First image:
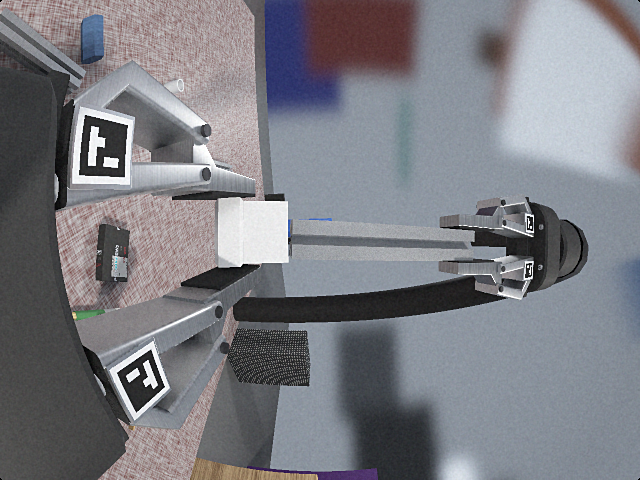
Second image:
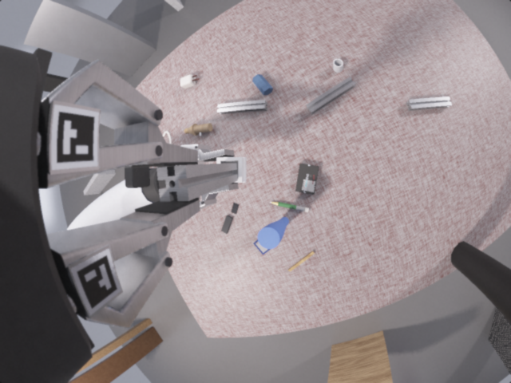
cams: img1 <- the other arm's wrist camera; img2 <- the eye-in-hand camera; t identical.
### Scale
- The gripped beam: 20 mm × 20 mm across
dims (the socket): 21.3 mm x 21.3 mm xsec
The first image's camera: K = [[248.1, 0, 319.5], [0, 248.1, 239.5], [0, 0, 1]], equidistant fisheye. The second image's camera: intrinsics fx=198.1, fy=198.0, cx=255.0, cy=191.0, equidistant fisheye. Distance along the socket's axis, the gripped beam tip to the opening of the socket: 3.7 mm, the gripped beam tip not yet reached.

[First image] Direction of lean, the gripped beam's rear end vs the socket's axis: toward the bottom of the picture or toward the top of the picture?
Down
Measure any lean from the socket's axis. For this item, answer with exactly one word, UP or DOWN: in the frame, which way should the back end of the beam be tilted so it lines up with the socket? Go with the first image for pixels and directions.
UP
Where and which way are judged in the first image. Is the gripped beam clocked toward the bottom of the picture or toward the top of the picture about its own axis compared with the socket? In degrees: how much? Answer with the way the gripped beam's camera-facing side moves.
Down, 3°
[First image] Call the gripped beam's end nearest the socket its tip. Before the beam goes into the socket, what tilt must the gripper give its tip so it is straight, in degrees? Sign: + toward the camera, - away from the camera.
+5°
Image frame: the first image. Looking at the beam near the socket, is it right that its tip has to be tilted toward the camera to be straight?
Yes
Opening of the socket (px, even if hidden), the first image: (284, 232)
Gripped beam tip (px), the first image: (290, 238)
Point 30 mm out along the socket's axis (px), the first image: (337, 232)
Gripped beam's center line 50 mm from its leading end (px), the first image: (377, 241)
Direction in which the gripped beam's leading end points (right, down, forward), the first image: [-0.98, -0.04, -0.19]
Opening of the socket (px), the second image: (229, 169)
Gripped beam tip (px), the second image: (228, 172)
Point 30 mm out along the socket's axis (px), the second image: (223, 169)
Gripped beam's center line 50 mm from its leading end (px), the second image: (213, 175)
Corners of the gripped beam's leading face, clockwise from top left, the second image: (219, 164), (236, 163), (237, 180), (221, 181)
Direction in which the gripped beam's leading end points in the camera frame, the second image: [0.14, -0.15, 0.98]
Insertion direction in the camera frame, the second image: [0.06, -0.10, 0.99]
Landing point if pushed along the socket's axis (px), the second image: (229, 172)
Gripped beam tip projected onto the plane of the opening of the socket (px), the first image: (284, 238)
